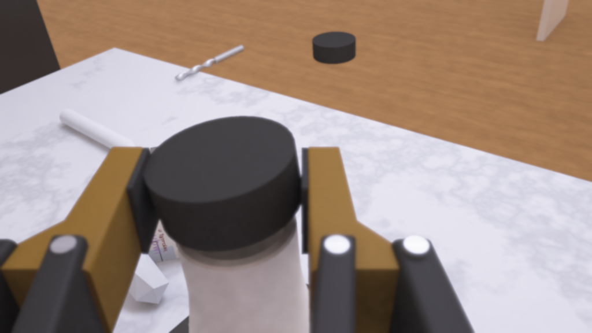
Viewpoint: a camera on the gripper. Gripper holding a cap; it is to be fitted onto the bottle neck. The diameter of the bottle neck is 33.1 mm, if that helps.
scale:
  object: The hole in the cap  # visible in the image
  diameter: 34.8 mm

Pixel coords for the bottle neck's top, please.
(235, 224)

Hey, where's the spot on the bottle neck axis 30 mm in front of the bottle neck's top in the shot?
(219, 128)

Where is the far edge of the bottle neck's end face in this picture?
(229, 190)

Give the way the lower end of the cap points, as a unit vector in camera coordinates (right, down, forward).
[0.13, 0.82, 0.56]

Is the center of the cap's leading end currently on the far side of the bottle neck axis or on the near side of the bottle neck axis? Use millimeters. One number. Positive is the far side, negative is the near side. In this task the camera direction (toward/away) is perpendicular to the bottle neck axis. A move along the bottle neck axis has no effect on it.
+1.6

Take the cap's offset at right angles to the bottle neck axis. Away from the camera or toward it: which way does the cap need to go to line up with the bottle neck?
toward

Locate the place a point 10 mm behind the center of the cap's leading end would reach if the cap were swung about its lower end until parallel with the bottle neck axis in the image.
(227, 170)

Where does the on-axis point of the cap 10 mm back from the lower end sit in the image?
(224, 171)

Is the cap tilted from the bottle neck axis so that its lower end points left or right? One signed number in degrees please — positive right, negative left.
+3.9

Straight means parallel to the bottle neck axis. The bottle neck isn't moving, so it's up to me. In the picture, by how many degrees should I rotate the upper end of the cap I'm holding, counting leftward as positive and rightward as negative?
-3.9°

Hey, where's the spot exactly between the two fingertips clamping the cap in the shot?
(228, 180)

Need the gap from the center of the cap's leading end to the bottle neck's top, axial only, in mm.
6.5 mm

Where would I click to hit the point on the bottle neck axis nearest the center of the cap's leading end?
(232, 205)

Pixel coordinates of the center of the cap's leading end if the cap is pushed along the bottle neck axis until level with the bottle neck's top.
(235, 220)

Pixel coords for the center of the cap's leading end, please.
(232, 201)

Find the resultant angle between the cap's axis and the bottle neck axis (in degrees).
4.0 deg
